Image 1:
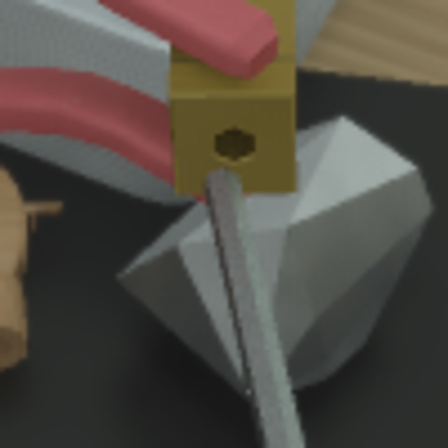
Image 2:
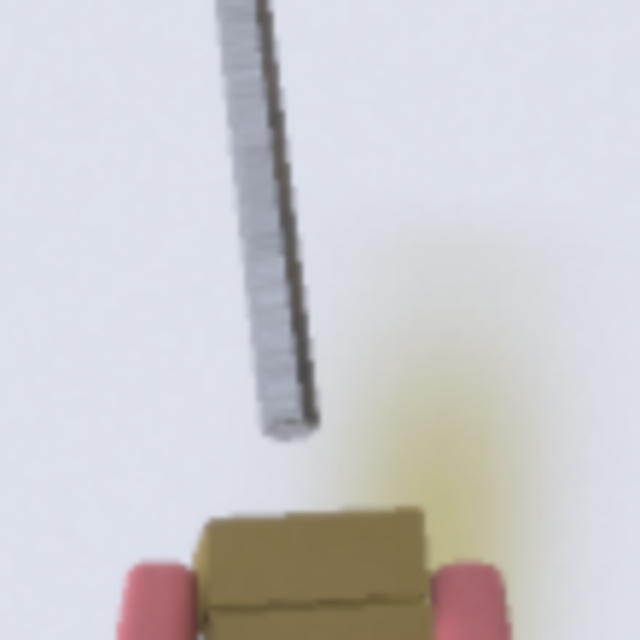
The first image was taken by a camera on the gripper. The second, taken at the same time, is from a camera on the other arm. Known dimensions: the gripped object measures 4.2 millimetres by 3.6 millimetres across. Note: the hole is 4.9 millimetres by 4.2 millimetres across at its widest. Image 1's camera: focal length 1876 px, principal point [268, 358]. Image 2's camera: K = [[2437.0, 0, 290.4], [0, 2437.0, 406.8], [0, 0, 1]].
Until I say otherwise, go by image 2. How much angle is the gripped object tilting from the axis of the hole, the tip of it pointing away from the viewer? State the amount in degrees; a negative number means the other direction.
-10
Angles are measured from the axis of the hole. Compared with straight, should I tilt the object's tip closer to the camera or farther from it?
Farther from the camera.
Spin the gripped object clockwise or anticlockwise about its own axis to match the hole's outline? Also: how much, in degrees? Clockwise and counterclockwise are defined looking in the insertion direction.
Can't tell exactly from this view: probably between 4° clockwise and 25° anticlockwise. I'd look again from closer, or from another side.
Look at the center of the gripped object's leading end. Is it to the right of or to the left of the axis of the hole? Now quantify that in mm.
0.4 mm left
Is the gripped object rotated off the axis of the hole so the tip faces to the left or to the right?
right
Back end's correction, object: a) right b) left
a
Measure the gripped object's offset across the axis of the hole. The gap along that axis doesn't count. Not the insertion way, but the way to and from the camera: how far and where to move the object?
1.3 mm farther from the camera
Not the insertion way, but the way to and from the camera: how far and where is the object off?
1.3 mm too close to the camera
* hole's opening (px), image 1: [233, 146]
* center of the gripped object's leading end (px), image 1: [220, 181]
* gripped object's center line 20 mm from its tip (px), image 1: [249, 303]
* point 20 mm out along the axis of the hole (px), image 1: [230, 268]
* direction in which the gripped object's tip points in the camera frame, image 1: [-0.16, -0.69, 0.71]
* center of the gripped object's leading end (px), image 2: [290, 432]
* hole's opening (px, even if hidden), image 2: [303, 528]
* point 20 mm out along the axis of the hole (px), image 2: [283, 250]
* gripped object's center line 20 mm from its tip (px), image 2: [262, 175]
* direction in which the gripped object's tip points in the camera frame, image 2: [0.10, 0.92, -0.37]
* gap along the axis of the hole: 6.6 mm
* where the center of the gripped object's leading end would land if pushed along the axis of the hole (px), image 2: [297, 525]
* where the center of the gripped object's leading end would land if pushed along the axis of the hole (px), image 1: [222, 143]
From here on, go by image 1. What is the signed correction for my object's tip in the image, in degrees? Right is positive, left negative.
10°
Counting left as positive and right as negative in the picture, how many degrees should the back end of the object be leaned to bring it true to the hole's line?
10°
